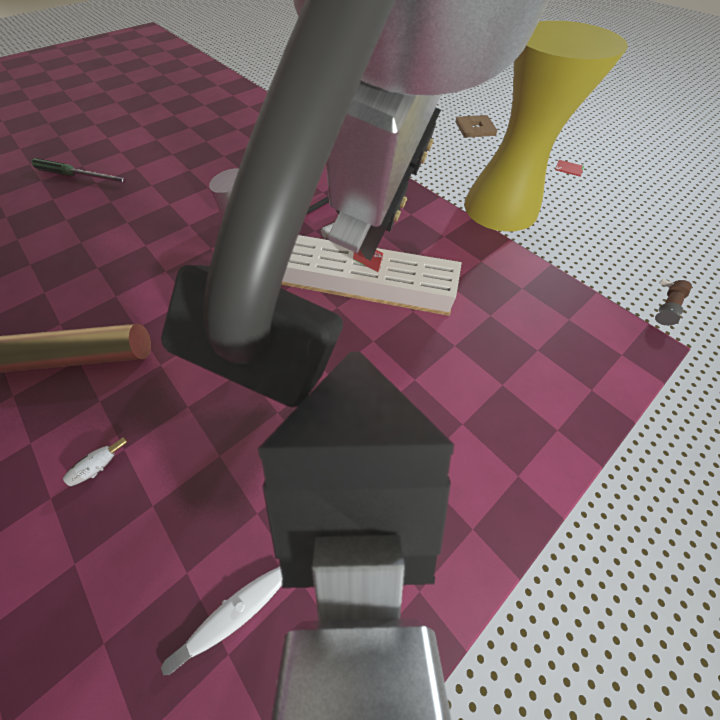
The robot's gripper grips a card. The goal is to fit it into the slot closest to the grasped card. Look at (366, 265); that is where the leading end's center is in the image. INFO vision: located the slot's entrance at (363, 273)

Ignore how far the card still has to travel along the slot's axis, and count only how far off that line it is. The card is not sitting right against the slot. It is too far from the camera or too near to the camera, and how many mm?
Too far from the camera, by 2.3 mm.
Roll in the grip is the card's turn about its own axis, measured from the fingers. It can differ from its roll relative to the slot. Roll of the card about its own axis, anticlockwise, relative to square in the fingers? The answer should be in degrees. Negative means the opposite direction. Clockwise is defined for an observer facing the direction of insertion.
-3
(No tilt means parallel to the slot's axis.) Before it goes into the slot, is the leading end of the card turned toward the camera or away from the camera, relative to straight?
away
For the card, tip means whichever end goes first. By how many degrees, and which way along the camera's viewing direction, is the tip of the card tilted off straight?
11° away from the camera
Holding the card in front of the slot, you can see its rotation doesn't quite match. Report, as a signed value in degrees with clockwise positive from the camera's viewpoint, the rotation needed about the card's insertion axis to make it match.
-14 degrees
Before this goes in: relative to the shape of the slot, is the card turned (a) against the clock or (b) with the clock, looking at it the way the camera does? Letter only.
b
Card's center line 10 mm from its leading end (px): (366, 260)
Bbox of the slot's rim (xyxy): [350, 270, 377, 277]
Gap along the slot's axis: 9.0 mm
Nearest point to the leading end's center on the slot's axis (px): (363, 267)
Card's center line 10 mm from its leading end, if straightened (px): (365, 257)
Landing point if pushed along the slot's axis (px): (366, 271)
